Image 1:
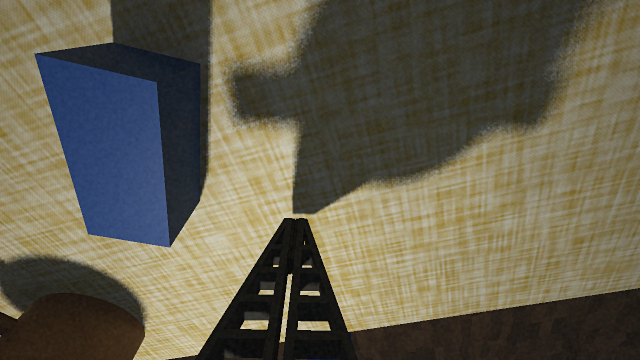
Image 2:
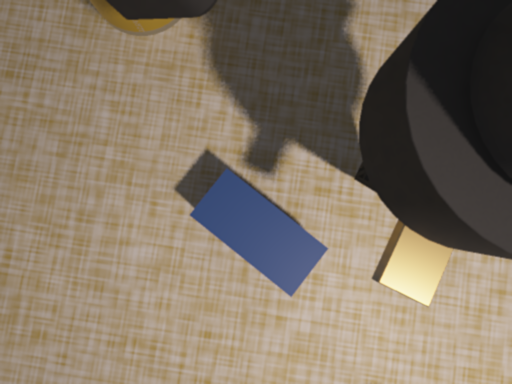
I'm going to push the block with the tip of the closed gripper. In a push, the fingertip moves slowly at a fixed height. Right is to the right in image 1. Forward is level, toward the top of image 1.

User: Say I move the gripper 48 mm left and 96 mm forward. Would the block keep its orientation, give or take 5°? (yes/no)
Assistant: no

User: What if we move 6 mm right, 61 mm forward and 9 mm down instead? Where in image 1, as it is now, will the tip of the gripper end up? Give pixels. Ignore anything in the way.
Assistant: [303, 113]

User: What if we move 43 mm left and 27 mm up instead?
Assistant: [200, 263]
